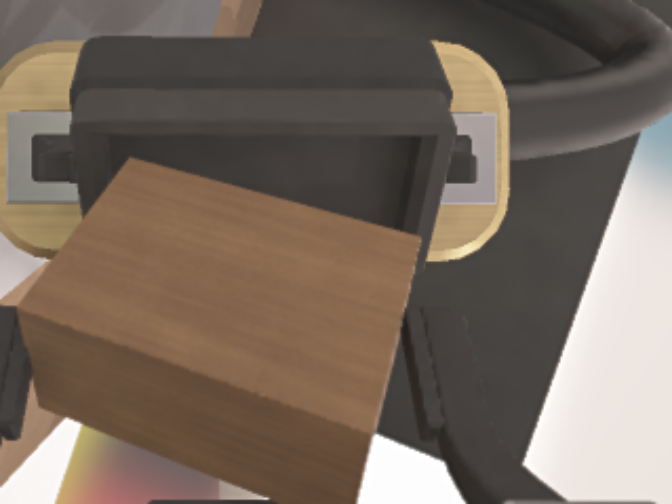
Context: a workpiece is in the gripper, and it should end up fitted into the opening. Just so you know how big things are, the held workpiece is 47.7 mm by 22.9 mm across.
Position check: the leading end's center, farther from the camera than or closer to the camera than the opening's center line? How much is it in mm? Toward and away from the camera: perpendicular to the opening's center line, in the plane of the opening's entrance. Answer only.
Closer, 2 mm

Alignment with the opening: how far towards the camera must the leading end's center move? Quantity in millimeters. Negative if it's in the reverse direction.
-2

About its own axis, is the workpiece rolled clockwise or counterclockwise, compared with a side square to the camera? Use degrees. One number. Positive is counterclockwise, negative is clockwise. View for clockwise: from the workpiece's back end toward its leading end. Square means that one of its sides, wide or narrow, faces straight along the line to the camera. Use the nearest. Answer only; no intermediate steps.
+15.1

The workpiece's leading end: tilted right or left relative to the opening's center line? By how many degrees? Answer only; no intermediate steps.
Right, 21.5°

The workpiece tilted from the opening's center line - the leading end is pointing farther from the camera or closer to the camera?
Farther

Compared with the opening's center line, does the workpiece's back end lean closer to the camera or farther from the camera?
Closer

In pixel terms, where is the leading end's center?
(264, 246)

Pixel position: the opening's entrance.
(259, 205)

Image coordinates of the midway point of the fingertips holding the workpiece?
(220, 312)

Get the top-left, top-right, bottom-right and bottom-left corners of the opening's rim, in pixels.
(100, 143), (424, 144), (400, 261), (114, 260)

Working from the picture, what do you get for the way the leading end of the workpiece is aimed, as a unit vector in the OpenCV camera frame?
[0.37, -0.54, 0.76]

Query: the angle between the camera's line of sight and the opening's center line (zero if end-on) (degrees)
45.2°

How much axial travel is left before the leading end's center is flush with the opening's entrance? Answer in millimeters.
11 mm

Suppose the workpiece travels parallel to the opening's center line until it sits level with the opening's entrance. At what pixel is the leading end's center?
(261, 198)
